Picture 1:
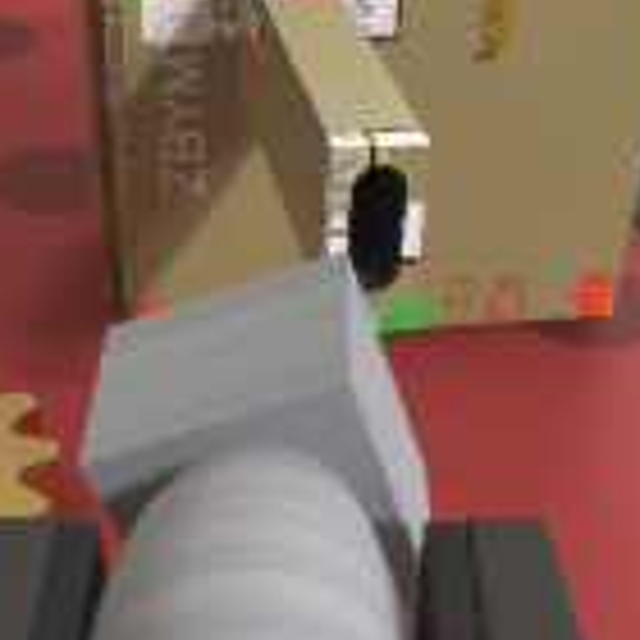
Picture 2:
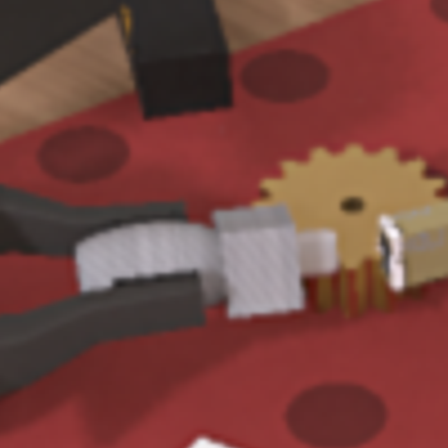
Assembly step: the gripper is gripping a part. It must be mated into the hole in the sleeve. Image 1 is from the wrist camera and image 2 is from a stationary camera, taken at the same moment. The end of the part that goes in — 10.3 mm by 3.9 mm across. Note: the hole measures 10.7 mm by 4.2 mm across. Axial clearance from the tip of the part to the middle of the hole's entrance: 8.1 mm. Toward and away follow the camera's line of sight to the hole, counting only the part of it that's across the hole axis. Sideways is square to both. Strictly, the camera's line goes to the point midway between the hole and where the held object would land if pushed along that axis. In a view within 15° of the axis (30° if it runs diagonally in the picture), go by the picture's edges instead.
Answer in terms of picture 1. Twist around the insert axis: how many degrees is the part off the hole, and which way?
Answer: 22°, counterclockwise
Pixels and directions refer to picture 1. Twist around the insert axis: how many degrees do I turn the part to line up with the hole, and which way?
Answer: 22°, clockwise
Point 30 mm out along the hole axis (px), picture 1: (480, 450)
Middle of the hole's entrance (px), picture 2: (385, 254)
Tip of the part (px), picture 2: (336, 251)
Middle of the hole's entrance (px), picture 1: (375, 232)
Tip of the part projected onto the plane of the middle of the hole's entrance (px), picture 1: (258, 281)
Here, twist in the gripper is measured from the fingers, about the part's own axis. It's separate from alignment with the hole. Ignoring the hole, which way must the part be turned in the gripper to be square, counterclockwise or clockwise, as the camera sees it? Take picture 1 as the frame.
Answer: It must be turned clockwise in the gripper.
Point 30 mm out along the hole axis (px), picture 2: (255, 288)
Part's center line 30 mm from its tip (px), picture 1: (265, 588)
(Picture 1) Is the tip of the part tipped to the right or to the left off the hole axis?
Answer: Right
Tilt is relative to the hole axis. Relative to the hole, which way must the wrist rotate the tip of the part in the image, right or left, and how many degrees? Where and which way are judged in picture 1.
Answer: Left, 11 degrees
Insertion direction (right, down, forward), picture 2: [0.91, -0.28, 0.29]
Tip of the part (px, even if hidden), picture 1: (276, 333)
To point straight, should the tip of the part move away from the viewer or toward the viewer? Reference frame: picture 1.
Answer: toward
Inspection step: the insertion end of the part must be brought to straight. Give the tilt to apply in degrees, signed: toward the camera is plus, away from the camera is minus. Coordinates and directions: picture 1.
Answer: 5°
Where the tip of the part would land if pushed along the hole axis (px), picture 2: (370, 242)
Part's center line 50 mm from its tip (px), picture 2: (108, 277)
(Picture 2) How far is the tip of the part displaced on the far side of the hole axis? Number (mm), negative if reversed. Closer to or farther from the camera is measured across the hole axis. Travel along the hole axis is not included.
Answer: 9.7
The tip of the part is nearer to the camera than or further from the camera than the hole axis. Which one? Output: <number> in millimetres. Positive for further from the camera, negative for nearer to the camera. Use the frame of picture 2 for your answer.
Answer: 9.7
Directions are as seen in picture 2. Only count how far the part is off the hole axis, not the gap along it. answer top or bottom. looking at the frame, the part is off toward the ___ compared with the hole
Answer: top
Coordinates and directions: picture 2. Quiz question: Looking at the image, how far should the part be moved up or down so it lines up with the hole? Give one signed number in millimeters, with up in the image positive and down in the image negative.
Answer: -3.4 mm
